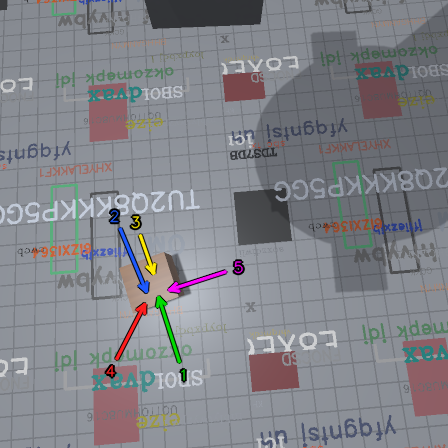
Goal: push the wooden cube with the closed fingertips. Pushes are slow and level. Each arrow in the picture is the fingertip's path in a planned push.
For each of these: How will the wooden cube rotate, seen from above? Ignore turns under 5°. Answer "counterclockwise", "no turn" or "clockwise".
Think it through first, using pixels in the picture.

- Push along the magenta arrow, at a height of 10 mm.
Center of mass: (153, 282)
Path: (225, 271) to (169, 289)
Looking along the push, its line passes 6 mm left of the center of mass.
Pushing on the left turns it clockwise.
Answer: clockwise
